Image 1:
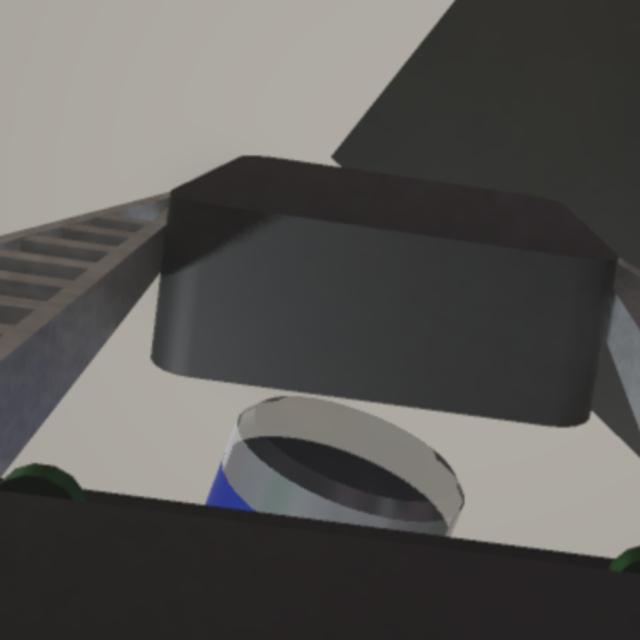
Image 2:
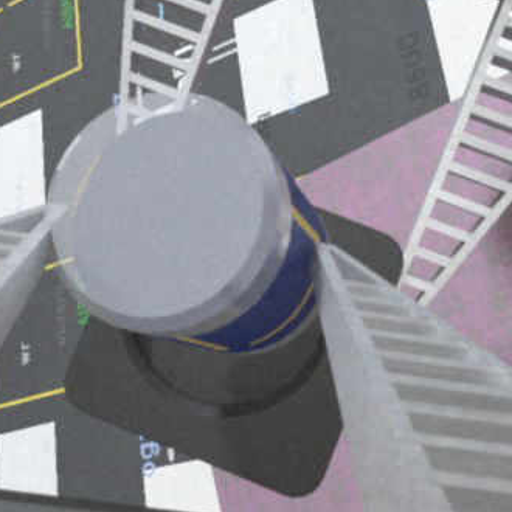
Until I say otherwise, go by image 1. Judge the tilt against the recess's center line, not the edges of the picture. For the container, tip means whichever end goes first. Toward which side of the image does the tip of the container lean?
Right
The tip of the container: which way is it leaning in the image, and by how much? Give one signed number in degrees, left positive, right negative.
-12.6°
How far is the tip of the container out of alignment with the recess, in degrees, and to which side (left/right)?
12.6 degrees, right
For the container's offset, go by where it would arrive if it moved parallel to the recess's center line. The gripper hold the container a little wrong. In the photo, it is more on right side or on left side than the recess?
Right side
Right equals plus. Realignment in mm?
-1.7 mm
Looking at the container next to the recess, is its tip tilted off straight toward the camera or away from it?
Its tip is tilted off away from the camera.
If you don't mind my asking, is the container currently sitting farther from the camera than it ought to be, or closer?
closer
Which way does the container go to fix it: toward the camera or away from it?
Away from the camera, 10.6 mm.
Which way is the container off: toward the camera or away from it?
Toward the camera, 10.6 mm.
